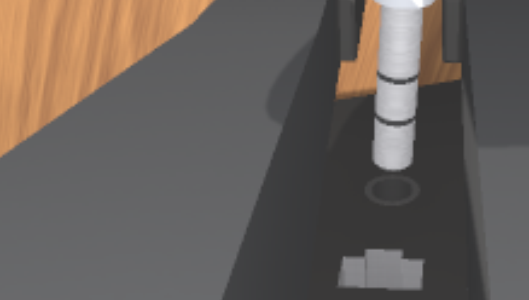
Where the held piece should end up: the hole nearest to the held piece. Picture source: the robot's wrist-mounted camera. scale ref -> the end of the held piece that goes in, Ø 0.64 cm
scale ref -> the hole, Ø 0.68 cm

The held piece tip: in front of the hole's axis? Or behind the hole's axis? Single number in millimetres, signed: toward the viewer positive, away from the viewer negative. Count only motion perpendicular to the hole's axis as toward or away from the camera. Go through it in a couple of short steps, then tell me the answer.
Leading end at (392, 163), hole at (392, 189)
Gap along the axis ≈ 5.3 mm
Pushed straight in, it lands at (392, 190)
Its miss has a component of 0.4 px toward the viewer
Scale that way ≈ 3.39 px/mm
Offset = 0.4 / 3.39 = 0.1 mm
=> 0.1
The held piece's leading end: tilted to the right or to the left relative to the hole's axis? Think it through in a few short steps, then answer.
Leading end at (392, 163)
20 mm back along its center line: (399, 54)
If it were straight, that would be at (390, 53)
The difference has a component of 8.7 px to the right
At about 6.53 px/mm, that's 8.7 / 6.53 = 1.3 mm
Its rear end leans asin(1.3 / 20) = 4° that way, so its leading end points to the left
=> Left
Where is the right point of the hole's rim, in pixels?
(412, 189)
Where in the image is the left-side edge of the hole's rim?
(371, 190)
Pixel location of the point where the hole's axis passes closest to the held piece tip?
(391, 163)
